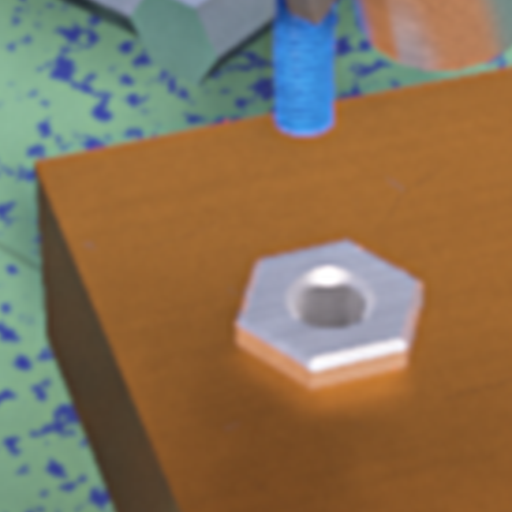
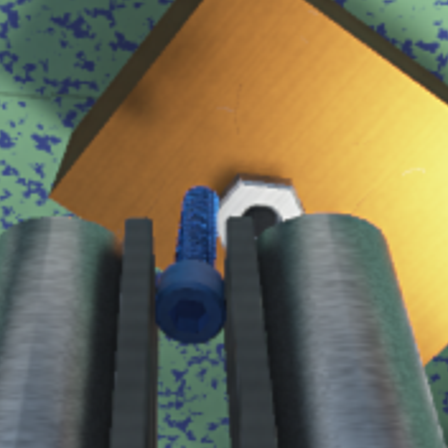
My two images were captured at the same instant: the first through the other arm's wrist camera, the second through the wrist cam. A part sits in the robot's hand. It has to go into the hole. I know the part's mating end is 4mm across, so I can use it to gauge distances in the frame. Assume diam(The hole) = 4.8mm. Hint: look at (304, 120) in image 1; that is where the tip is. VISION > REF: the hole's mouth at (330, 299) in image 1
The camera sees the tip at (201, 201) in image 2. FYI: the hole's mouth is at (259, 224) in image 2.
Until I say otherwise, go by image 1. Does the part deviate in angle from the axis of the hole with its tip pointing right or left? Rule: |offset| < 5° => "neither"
neither

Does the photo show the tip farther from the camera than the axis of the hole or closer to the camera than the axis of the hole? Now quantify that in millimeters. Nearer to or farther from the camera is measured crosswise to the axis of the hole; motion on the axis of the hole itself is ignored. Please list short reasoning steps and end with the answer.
Image 1: tip at (304, 120), hole at (330, 299)
Image 2: tip at (201, 201), hole at (259, 224)
Let g be the gap along the axis, d the offset away from image 1's camera, and s the offset to the right in image 1
s ≈ -1.9 mm
In image 1 it looks 11.9 mm out along the axis: 0.75 g + 0.67 d + 0.01 s = 11.9
In image 2 it looks -3.1 mm out along the axis: 0.57 g - 0.74 d - 0.34 s = -3.1
Solving: g = 6.7 mm, d = 10.3 mm
Answer: Farther, 10.3 mm

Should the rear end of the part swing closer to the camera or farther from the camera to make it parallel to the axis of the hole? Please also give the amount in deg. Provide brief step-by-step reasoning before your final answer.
If it were straight, the part would be seen about 52° from end-on
It's seen about 57° from end-on
Its rear end leans 57 - 52 = 5° farther from the camera, so its tip points closer to the camera
Answer: Closer, 5°
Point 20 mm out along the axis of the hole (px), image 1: (335, 52)
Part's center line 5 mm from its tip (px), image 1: (304, 56)
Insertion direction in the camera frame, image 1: [-0.05, 0.78, 0.62]
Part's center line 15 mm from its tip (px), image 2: (192, 285)
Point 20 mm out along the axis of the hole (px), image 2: (278, 349)
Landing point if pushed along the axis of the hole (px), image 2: (200, 169)
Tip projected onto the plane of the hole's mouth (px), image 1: (303, 198)
